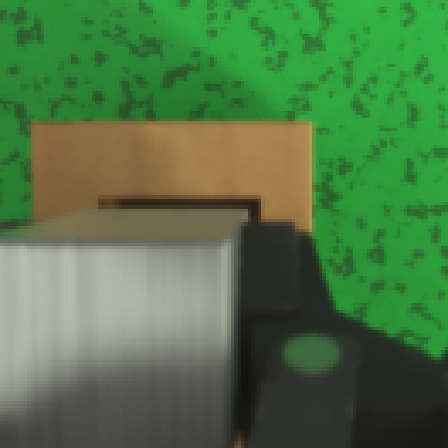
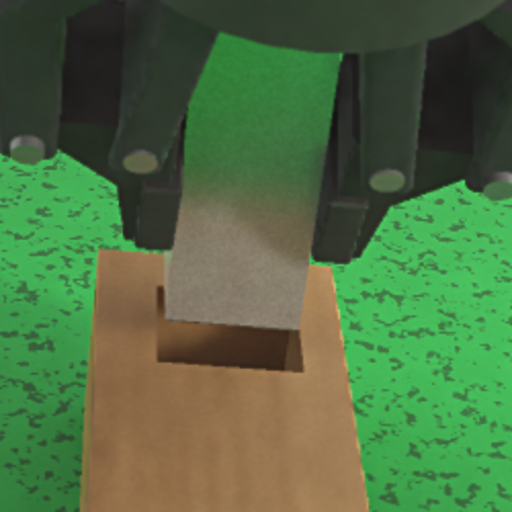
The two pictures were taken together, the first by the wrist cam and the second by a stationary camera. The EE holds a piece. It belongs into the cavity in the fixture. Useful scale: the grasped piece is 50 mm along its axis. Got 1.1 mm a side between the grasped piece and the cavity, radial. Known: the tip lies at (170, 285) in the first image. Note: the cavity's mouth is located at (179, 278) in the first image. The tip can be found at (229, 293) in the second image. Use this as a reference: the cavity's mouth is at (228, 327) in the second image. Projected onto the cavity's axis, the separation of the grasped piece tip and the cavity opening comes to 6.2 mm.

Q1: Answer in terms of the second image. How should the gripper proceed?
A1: It's lined up and straight, so push it straight in.
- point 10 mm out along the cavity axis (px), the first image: (171, 288)
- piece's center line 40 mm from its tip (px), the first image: (121, 342)
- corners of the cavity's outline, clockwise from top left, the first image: (98, 197), (261, 197), (262, 359), (100, 357)
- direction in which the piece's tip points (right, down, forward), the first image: [0.00, -0.03, 1.00]
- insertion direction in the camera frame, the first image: [0.00, -0.03, 1.00]
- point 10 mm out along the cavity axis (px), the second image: (235, 271)
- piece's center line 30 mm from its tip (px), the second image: (252, 115)
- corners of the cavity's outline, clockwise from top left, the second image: (156, 285), (295, 295), (304, 373), (156, 361)
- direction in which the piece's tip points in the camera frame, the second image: [-0.07, 0.85, 0.52]
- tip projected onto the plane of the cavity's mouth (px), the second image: (224, 327)
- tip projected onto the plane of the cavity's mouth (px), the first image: (175, 279)
